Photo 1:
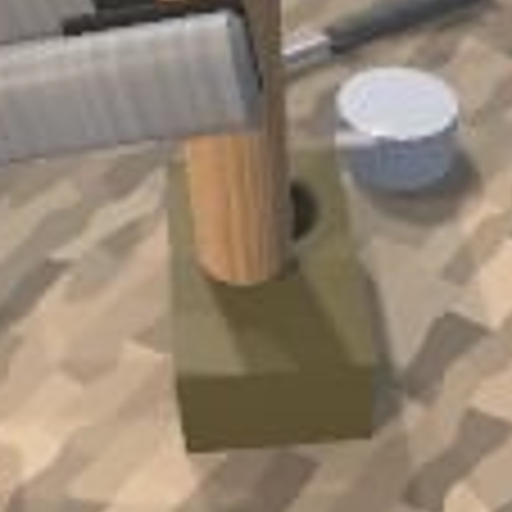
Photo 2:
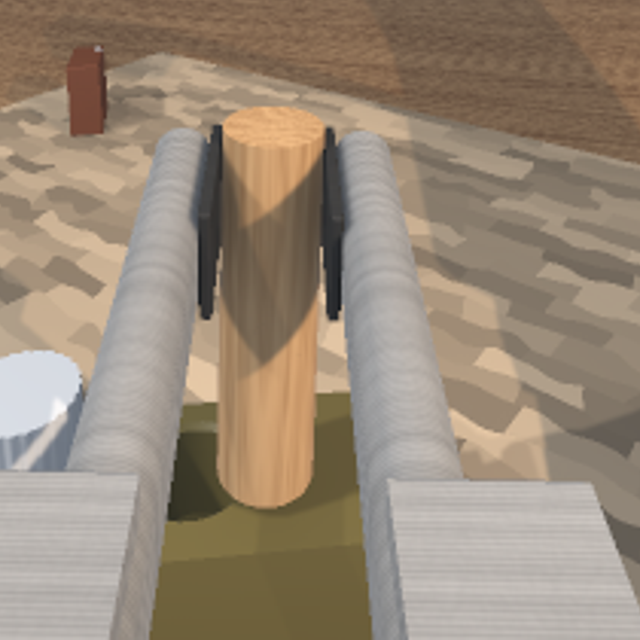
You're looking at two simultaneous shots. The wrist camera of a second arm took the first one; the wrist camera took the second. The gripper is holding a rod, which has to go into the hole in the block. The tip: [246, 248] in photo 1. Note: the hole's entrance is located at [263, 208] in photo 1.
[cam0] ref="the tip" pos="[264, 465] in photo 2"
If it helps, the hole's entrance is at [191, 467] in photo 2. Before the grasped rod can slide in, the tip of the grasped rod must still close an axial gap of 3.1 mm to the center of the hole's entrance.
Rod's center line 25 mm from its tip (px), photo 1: [237, 159]
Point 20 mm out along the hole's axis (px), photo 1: [259, 135]
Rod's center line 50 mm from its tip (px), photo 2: [271, 232]
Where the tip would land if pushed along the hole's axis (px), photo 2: [265, 480]
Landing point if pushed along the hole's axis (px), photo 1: [246, 259]

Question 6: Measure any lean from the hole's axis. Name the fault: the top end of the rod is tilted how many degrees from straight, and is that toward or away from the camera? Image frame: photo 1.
3.6 degrees toward the camera

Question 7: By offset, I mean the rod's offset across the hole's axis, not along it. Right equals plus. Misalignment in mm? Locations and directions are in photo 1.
-4.1 mm

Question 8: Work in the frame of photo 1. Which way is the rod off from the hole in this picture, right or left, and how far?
Left, 4.1 mm

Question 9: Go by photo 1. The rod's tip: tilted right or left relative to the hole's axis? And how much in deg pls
Right, 1.1°

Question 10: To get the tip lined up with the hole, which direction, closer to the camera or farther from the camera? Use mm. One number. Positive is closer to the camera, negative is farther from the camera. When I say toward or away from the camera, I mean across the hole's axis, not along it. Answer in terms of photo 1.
-15.1

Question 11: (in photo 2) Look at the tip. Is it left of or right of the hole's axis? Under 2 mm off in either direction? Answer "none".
Right

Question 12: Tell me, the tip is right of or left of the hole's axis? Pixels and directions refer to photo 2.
Right
